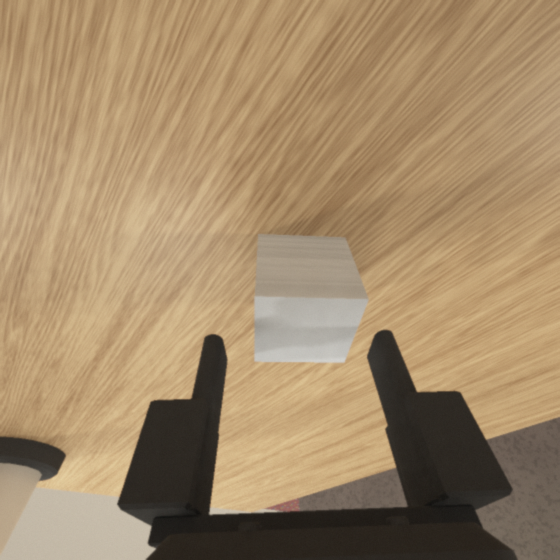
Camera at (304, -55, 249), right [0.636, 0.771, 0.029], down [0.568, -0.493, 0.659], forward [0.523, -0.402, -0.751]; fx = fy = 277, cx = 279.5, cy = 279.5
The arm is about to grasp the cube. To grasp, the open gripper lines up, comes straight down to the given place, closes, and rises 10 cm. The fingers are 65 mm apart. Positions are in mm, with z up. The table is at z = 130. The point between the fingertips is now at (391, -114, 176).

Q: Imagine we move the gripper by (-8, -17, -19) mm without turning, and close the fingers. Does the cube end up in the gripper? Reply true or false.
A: false

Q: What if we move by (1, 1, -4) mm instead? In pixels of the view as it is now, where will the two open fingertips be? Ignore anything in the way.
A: (229, 341) and (369, 337)

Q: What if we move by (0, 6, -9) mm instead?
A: (237, 326) and (377, 323)

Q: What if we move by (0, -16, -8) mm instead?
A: (205, 348) and (337, 345)

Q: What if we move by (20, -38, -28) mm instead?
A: (211, 349) and (316, 346)

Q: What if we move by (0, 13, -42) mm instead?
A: (251, 274) and (369, 272)

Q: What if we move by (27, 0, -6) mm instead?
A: (265, 361) and (390, 358)

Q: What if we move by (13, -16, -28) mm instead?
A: (228, 327) and (341, 325)

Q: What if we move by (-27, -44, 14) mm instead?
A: (103, 389) and (256, 385)
